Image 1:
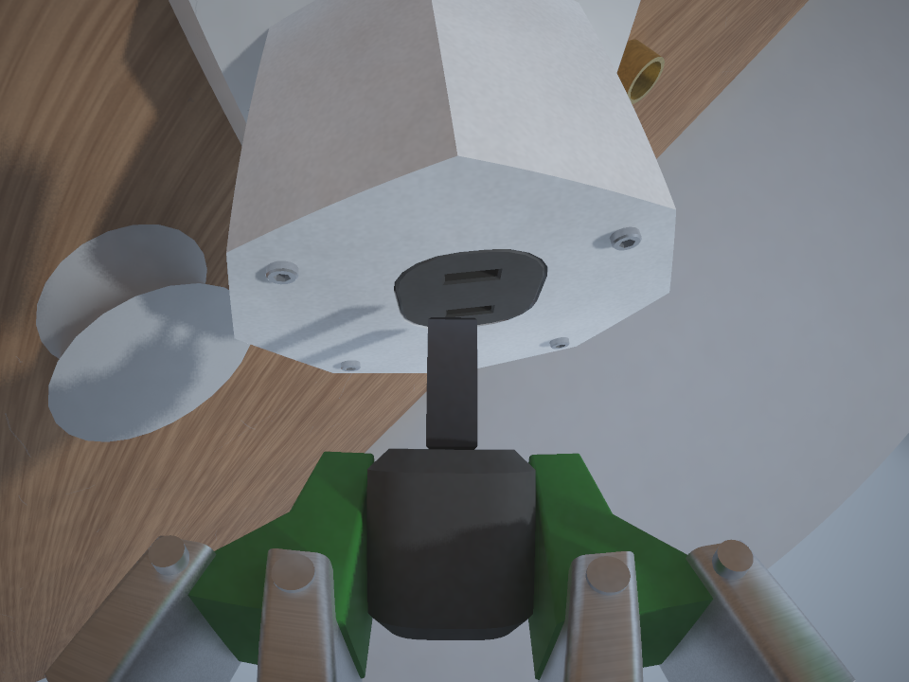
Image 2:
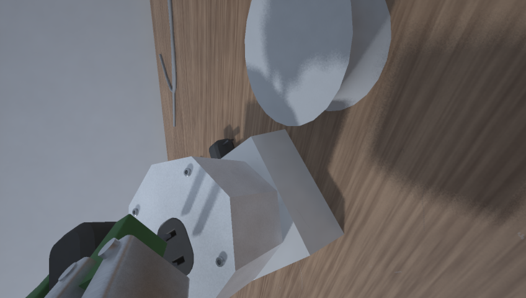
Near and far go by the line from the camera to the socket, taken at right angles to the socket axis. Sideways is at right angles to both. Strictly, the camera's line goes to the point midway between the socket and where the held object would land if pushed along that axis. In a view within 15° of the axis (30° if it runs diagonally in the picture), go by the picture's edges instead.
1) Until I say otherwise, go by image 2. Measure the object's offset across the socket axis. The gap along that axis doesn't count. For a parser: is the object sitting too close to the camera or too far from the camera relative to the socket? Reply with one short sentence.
It is too close to the camera.
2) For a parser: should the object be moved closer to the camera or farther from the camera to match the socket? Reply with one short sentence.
It should be moved farther from the camera.
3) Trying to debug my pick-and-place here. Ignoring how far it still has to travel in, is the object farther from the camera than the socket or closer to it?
Closer
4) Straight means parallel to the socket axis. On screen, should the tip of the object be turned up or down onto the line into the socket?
up
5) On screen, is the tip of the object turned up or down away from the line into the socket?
down
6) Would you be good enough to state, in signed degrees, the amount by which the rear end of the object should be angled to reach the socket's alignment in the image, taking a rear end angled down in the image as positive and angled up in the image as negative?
+7°
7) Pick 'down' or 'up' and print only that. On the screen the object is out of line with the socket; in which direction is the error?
down
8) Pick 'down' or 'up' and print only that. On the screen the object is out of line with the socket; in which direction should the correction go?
up
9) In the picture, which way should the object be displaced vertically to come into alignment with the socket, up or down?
Up
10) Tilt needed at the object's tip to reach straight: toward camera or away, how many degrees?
Toward, 6°
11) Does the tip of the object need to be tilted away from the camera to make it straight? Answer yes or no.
no
